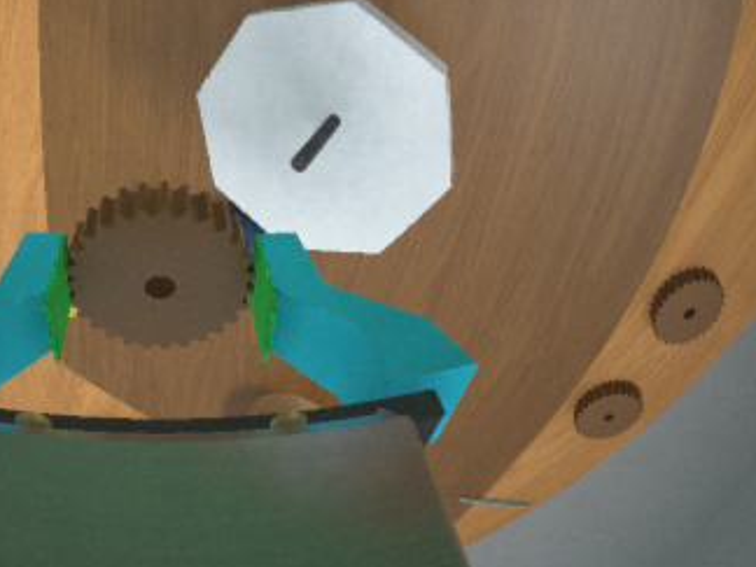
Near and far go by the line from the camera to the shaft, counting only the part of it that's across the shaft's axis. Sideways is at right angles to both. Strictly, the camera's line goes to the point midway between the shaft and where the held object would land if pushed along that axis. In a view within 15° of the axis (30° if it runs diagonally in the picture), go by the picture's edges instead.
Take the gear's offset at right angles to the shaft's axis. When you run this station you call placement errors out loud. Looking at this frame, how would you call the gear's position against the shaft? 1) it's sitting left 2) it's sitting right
1

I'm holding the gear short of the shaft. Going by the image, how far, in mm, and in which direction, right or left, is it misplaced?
9.9 mm, left

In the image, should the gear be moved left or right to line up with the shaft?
Right

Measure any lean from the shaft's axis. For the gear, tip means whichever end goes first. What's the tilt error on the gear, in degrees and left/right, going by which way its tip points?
28° left

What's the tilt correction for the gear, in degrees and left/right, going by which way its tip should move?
28° right

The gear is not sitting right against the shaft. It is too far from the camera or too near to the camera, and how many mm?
Too near to the camera, by 3.9 mm.

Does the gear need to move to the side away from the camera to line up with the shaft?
Yes

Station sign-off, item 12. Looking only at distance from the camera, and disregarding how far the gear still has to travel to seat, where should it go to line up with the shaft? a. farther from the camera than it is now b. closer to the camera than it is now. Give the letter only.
a
